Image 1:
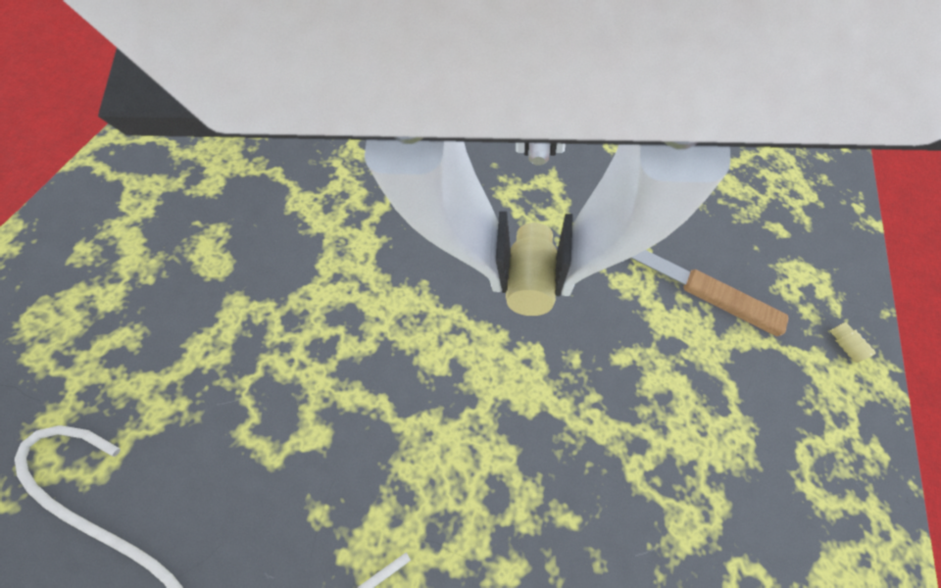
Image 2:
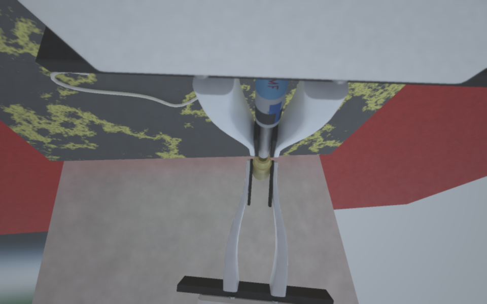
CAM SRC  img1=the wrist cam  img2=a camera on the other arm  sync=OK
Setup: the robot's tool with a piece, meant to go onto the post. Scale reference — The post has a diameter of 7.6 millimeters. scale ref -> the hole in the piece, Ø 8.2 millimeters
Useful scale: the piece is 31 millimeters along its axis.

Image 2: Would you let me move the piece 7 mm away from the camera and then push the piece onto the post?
Not yet. That move goes the wrong way. Swing the piece's back end 10 degrees away from the camera, pivoting on its leading end. Shift the piece 7 mm towards the camera. Then push it straight on.
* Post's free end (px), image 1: [538, 160]
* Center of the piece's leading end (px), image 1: [534, 234]
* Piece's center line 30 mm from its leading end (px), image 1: [530, 302]
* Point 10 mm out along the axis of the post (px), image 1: [537, 182]
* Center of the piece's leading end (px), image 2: [262, 157]
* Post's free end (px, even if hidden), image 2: [263, 153]
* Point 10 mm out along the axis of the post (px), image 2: [263, 158]
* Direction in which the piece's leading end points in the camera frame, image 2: [-0.01, -0.51, -0.86]
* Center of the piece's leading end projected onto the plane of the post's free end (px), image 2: [264, 144]
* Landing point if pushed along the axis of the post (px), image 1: [537, 173]
